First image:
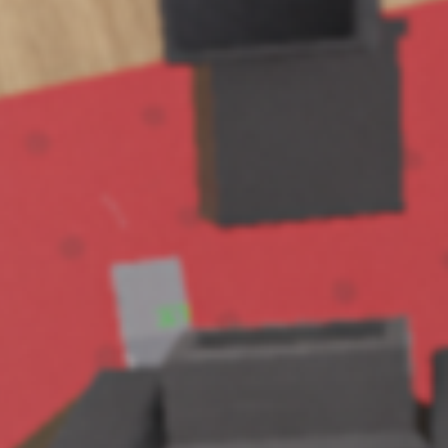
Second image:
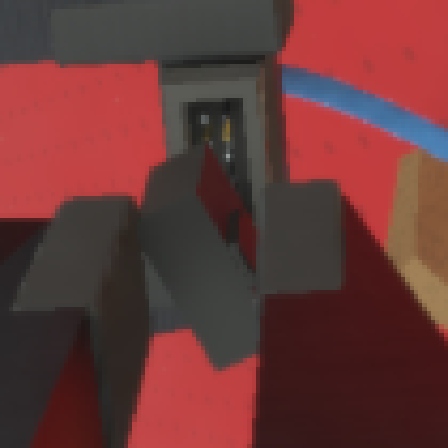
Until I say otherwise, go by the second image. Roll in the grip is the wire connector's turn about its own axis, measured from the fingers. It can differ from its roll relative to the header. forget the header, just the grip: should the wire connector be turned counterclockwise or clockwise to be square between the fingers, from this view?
clockwise

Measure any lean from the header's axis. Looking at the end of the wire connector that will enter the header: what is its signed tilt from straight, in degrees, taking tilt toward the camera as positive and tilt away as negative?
2°

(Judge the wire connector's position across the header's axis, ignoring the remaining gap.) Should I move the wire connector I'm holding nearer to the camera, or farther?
I should move it nearer.

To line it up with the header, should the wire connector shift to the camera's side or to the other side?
the camera's side

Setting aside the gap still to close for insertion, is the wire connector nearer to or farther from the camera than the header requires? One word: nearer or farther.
farther

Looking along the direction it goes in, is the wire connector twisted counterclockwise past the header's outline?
Yes.
